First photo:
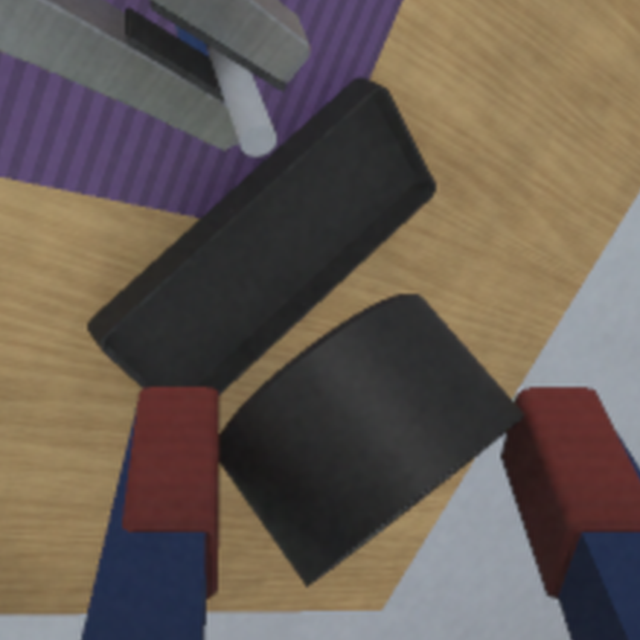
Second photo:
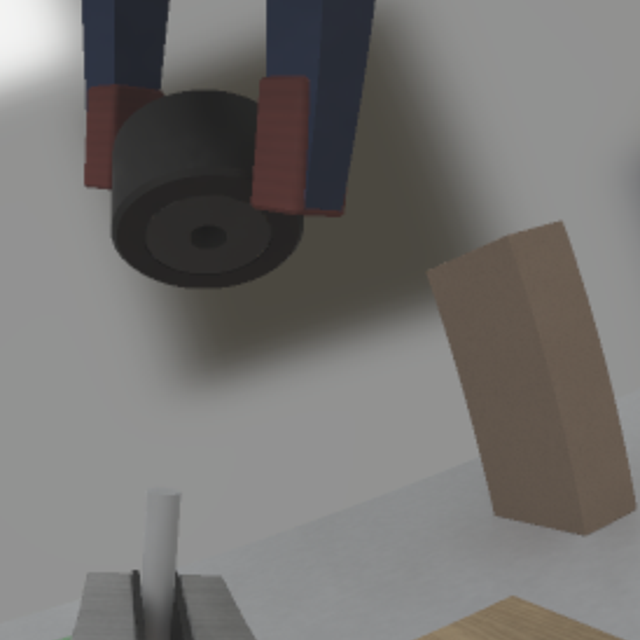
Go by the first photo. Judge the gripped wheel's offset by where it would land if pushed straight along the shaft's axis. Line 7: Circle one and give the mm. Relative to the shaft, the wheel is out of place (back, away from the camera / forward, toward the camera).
Back, away from the camera, 4.2 mm

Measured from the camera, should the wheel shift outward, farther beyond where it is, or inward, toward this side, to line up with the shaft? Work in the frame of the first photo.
Inward

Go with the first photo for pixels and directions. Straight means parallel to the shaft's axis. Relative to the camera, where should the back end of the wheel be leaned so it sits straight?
Toward the camera

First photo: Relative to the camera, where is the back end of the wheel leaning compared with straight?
Away from the camera

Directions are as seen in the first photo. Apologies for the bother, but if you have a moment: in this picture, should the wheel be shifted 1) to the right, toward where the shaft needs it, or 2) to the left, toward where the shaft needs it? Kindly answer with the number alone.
1

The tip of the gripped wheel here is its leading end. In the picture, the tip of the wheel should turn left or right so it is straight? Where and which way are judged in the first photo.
right

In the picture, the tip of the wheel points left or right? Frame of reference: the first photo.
left

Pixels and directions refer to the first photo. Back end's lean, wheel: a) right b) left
a
